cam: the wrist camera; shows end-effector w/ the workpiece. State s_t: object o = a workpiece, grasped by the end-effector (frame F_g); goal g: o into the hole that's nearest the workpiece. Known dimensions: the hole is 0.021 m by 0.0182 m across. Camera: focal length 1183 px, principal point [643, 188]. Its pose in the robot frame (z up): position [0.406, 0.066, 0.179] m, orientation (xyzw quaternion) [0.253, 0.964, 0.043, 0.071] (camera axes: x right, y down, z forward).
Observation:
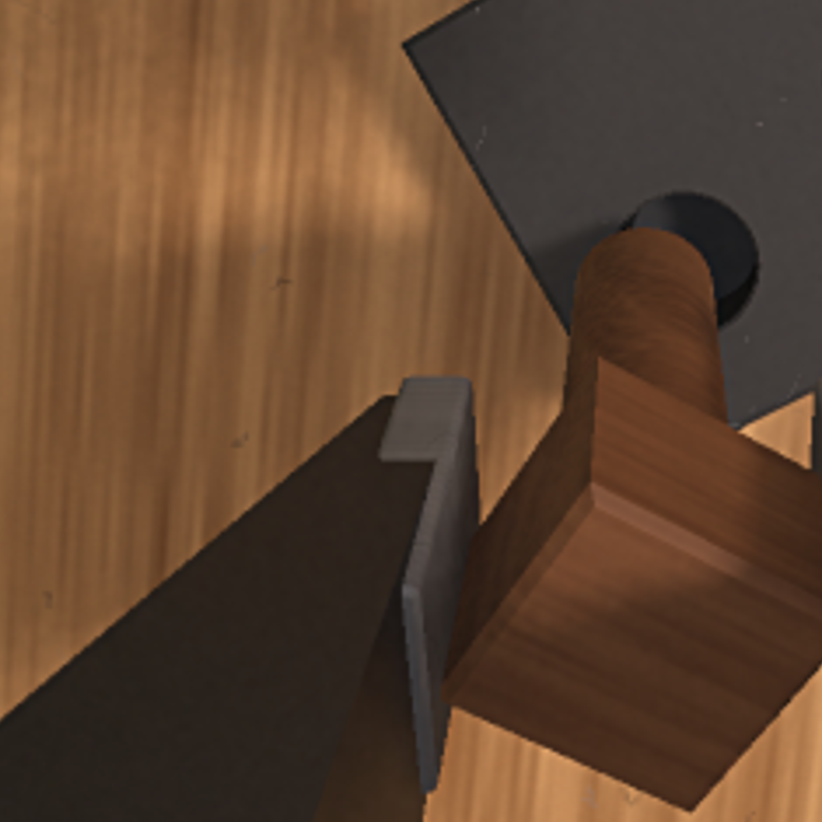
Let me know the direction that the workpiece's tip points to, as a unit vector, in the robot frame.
[-0.04, -0.29, -0.96]
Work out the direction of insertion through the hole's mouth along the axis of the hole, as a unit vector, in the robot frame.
[0.00, 0.00, -1.00]
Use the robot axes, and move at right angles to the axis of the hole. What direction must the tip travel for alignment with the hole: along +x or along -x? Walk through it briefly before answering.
Move right ≈ 4.8 mm, along [-0.87, 0.50, 0.00]
Move down in the image ≈ -2.7 mm, along [0.50, 0.87, 0.00]
x: 4.8 × -0.87 + -2.7 × 0.5 = -5.5 mm
Answer: -x
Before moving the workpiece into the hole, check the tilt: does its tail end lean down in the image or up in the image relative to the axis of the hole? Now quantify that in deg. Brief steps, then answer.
Tip at [644, 290]
50 mm back along its center line: [644, 560]
If it were straight, that would be at [575, 412]
The difference has a component of 154.8 px down in the image
At about 11.37 px/mm, that's 154.8 / 11.37 = 13.6 mm
Its tail end leans asin(13.6 / 50) = 16° that way, so its tip points up in the image
Answer: 16° down
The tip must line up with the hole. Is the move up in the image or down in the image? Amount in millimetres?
2.7 mm up
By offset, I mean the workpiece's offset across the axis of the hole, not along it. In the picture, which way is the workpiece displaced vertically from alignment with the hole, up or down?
Down
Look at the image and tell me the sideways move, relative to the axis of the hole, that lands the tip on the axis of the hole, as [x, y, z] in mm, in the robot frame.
[-5.5, 0.0, 0.0]
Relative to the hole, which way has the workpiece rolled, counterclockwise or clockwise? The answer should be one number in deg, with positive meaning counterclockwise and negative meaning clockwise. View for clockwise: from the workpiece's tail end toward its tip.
27
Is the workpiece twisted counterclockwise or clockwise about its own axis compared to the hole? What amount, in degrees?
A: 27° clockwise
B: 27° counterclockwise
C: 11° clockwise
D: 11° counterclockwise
B
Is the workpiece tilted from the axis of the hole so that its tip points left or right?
Left
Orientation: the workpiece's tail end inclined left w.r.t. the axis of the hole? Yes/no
No
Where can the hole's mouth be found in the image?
[684, 265]
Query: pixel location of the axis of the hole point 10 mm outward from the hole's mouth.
[677, 281]
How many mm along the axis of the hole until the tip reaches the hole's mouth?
Unclear from nearly end-on: roughly 0 to 15 mm. A side view would settle it.
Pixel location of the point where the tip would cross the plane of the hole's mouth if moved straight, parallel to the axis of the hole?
[646, 286]
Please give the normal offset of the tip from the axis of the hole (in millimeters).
5.5
